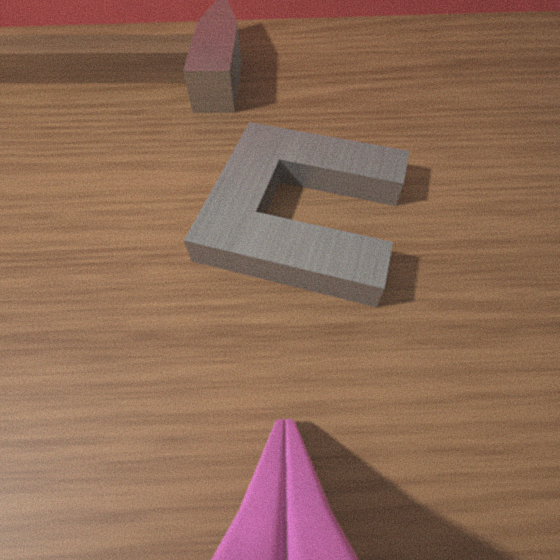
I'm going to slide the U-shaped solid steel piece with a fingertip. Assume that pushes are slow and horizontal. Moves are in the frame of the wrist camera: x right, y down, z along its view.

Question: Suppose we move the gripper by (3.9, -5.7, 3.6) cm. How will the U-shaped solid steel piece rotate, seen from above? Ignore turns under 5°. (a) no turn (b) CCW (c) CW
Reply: b
